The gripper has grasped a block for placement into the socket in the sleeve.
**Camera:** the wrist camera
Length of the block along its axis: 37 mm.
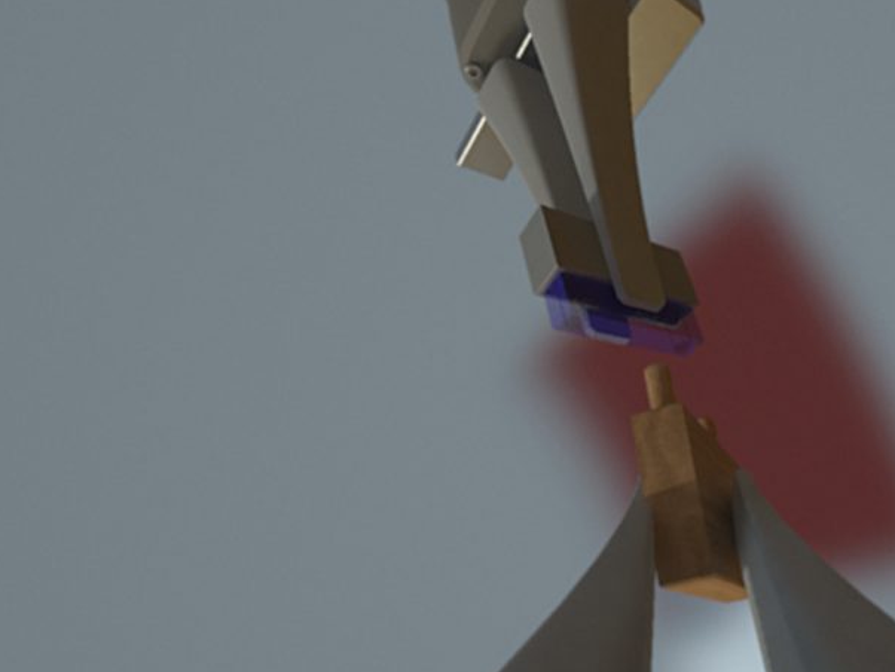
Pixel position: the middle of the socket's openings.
(633, 335)
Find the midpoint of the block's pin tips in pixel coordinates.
(682, 396)
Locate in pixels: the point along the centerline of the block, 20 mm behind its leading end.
(702, 497)
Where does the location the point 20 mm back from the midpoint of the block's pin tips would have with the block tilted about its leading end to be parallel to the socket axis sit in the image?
(715, 490)
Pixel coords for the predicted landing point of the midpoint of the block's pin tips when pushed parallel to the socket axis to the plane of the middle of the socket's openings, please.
(643, 282)
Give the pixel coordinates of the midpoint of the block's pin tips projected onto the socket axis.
(668, 442)
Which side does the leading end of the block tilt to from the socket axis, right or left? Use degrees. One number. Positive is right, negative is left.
7
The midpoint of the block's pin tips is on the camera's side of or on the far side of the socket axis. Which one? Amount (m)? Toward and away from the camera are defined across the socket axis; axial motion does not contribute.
0.0171 m to the camera's side
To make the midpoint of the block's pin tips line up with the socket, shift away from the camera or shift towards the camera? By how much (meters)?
0.0171 m away
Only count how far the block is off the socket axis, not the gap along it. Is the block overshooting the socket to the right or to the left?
right
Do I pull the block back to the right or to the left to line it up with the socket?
left
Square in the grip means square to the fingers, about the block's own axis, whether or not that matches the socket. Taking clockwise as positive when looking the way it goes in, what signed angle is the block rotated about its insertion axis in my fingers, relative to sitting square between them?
-18°
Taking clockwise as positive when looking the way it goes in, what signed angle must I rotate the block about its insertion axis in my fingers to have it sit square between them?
18°
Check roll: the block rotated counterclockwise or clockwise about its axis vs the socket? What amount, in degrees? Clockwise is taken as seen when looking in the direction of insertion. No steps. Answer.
33° clockwise
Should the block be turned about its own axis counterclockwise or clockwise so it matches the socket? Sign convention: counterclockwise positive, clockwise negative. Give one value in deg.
33
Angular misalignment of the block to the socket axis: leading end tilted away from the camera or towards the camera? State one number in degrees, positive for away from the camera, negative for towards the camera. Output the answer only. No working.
-7
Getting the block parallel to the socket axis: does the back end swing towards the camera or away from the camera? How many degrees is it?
7° towards
